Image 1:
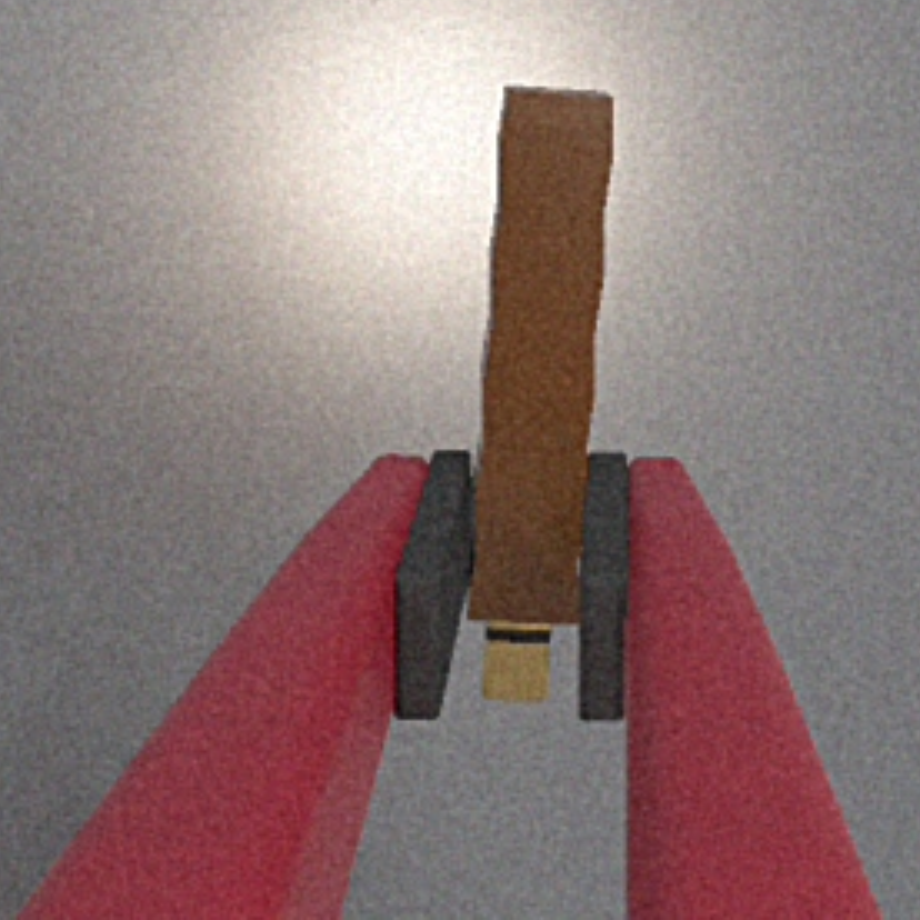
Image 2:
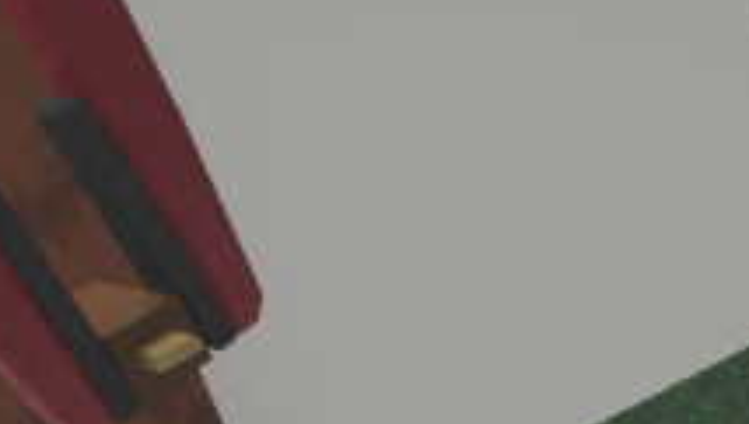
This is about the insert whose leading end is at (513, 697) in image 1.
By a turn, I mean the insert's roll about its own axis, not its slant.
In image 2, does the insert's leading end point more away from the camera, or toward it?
Toward
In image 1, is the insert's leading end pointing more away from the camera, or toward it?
Away
